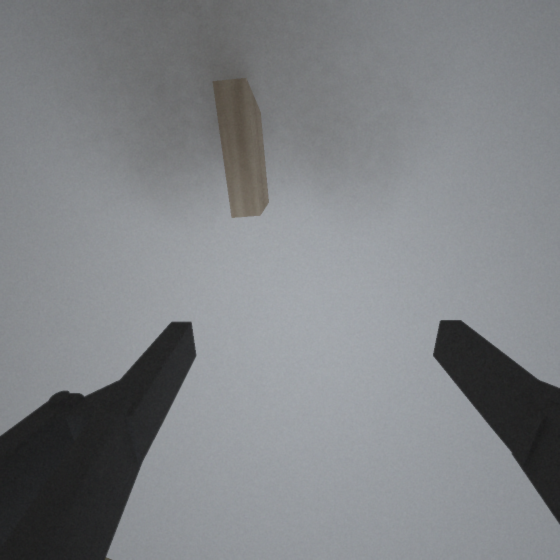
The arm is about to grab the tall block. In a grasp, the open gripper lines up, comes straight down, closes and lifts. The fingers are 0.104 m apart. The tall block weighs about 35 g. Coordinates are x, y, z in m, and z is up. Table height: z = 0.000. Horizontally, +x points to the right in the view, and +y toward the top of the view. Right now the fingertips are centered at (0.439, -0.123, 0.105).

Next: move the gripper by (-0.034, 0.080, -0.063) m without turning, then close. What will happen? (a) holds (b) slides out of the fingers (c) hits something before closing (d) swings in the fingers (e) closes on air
a
